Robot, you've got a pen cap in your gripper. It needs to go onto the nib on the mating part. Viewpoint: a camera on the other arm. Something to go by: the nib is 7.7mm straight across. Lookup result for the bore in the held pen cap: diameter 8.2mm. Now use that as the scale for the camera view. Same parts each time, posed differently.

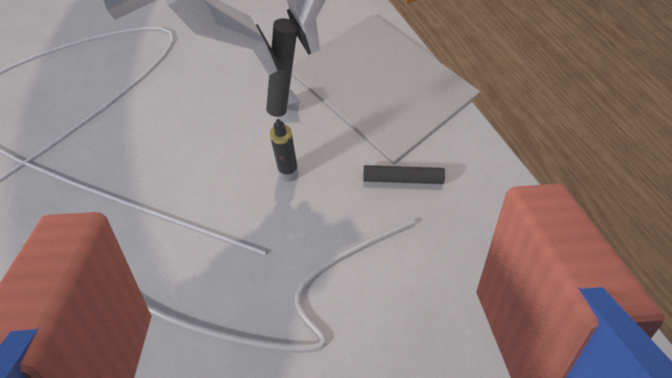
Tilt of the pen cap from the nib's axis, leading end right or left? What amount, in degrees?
13° left

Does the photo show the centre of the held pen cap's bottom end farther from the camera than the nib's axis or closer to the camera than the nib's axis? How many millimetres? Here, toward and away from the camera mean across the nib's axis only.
2 mm closer

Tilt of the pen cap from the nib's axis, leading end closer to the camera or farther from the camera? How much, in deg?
4° closer

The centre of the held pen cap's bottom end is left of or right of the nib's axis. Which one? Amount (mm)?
0 mm

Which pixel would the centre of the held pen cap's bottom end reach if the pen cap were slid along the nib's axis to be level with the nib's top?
(278, 121)

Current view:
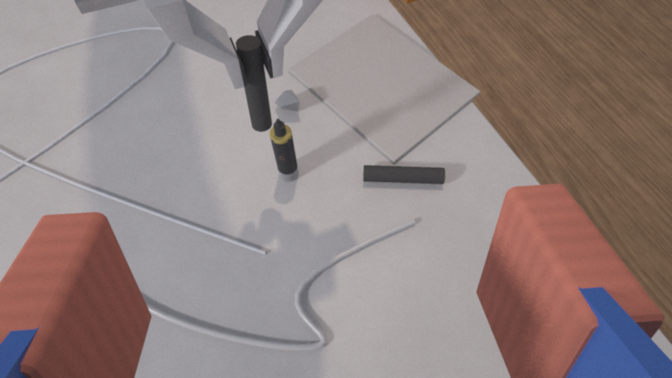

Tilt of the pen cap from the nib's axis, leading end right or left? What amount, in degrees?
3° left

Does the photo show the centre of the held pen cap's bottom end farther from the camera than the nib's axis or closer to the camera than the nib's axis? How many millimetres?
6 mm closer

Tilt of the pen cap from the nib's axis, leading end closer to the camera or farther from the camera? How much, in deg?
6° closer

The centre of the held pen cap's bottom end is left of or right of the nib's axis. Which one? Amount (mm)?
10 mm left

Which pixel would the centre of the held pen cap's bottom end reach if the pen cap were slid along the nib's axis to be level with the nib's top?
(263, 131)

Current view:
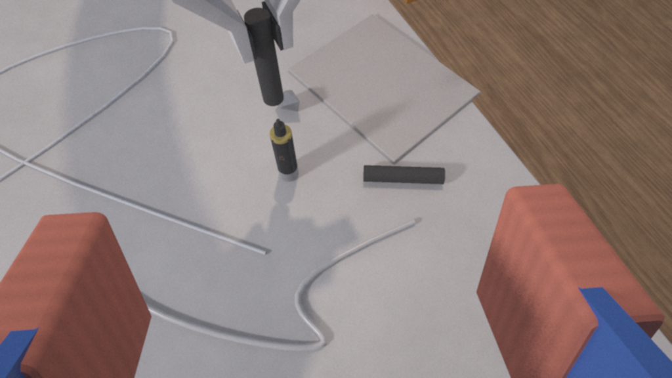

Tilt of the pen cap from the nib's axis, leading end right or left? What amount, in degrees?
0°

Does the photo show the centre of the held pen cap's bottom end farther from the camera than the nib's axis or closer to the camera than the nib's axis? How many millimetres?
0 mm

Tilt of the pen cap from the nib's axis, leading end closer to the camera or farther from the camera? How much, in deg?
0°

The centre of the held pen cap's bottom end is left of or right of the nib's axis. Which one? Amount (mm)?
0 mm

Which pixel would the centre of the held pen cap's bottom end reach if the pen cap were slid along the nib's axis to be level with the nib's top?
(277, 120)

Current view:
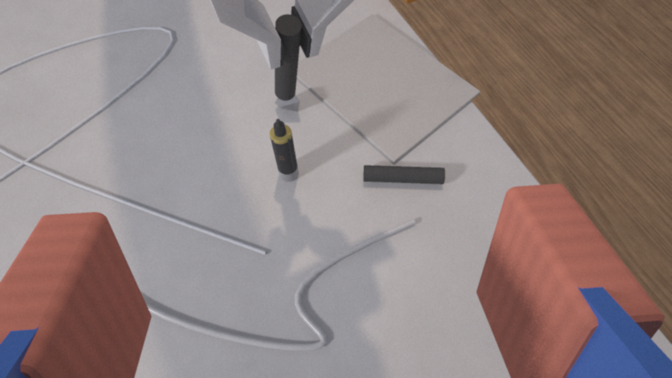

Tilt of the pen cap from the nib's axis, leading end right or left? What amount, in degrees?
6° left

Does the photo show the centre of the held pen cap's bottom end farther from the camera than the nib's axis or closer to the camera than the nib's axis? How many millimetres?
3 mm farther

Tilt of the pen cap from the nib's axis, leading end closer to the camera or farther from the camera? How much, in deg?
11° farther

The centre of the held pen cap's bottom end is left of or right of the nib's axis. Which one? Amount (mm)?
7 mm right

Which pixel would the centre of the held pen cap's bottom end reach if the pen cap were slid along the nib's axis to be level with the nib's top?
(288, 114)

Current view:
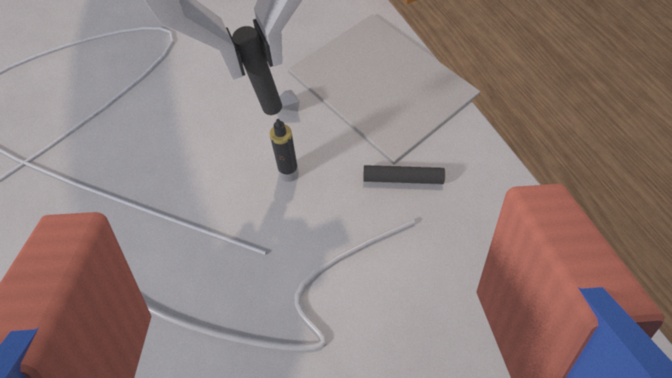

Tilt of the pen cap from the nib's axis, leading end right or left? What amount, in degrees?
6° right

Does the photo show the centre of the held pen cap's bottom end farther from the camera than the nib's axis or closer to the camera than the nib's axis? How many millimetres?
1 mm farther

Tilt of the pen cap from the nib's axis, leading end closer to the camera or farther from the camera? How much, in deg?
2° farther

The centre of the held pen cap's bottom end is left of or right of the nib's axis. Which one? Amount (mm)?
2 mm left

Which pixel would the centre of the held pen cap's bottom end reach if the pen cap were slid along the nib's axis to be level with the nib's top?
(275, 119)
